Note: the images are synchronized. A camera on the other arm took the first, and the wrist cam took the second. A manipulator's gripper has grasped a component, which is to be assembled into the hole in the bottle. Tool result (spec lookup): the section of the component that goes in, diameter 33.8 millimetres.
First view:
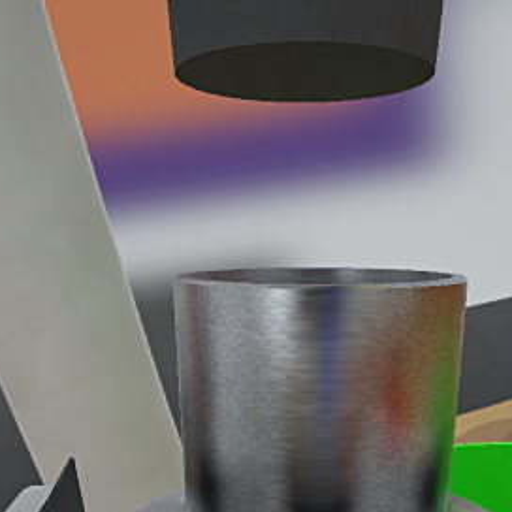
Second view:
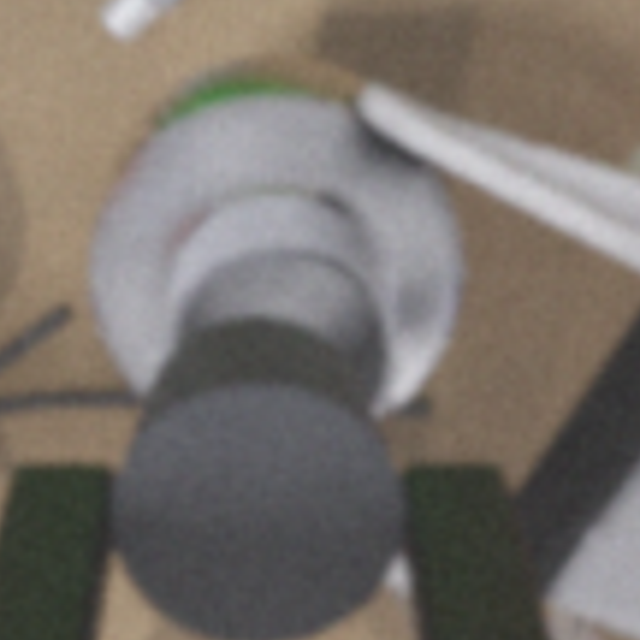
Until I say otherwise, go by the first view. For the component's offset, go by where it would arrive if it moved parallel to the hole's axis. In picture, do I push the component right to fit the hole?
Yes
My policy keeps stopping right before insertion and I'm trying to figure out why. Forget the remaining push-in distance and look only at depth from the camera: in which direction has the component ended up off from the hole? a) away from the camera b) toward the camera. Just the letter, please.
a
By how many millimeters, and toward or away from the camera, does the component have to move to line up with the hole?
3.4 mm toward the camera.
